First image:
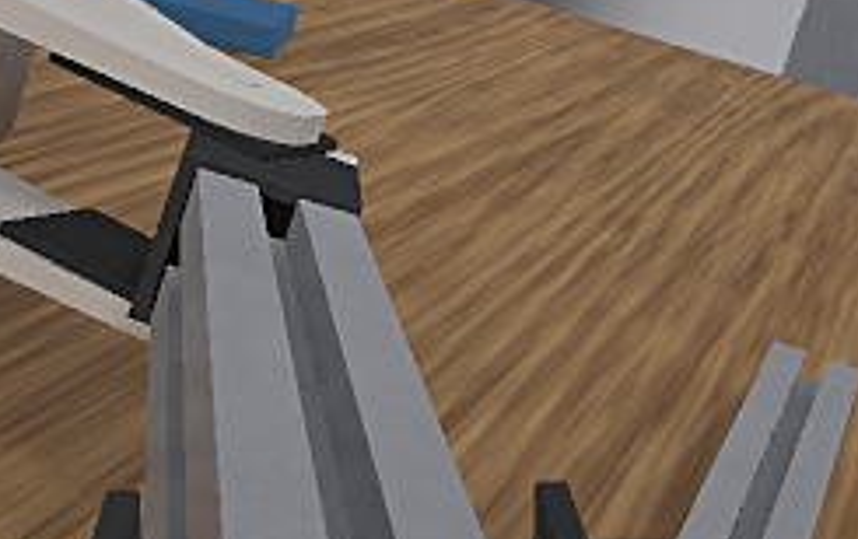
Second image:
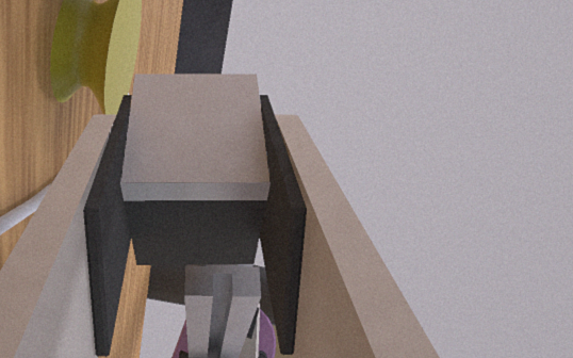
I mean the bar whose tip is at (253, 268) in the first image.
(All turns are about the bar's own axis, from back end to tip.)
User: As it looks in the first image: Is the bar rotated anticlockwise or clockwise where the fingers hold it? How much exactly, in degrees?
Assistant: 20° clockwise

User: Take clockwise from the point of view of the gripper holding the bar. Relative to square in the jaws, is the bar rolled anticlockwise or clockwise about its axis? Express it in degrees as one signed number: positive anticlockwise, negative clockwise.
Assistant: -20

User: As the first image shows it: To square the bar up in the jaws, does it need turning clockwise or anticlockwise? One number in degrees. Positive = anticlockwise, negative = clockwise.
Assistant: 20
